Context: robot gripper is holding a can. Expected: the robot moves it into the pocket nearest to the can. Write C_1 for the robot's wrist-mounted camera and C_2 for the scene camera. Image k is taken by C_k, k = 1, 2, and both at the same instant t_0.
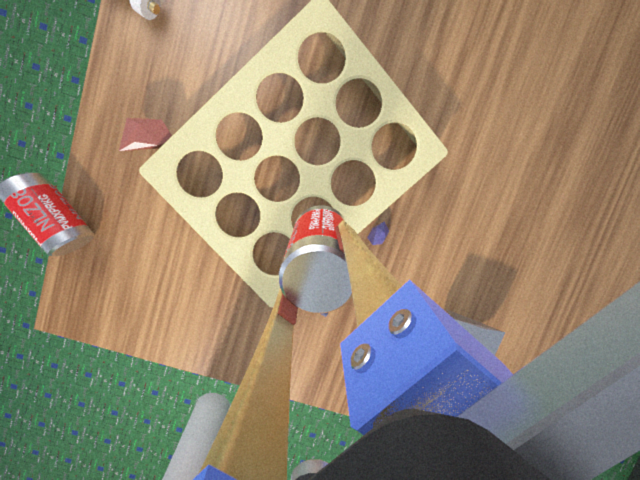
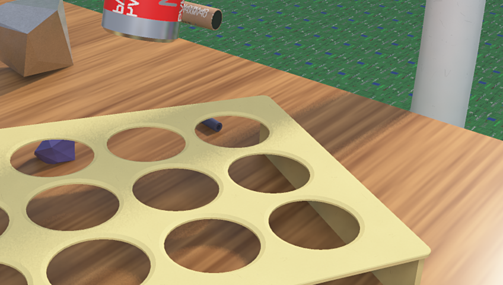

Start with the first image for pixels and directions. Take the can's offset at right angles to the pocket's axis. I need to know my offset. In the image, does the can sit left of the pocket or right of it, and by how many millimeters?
Right of it, 5.4 mm
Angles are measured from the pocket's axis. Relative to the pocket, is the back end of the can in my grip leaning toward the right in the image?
No
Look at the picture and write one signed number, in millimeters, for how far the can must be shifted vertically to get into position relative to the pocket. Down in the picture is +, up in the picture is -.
-4.8 mm
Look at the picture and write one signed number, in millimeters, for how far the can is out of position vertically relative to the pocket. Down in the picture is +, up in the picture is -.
+4.8 mm
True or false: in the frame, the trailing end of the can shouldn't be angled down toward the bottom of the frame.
True
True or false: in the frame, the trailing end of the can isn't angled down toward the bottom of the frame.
False
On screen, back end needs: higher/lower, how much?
Higher, 15°
